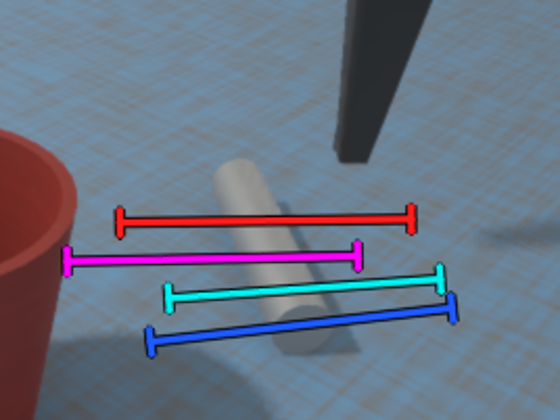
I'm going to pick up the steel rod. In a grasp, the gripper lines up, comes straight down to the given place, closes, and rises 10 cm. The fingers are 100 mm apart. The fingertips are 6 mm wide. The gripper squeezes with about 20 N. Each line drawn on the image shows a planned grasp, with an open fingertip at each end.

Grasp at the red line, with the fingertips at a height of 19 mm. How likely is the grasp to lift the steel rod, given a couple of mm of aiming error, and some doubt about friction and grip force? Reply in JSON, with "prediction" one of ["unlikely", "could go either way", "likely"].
{"prediction": "unlikely"}
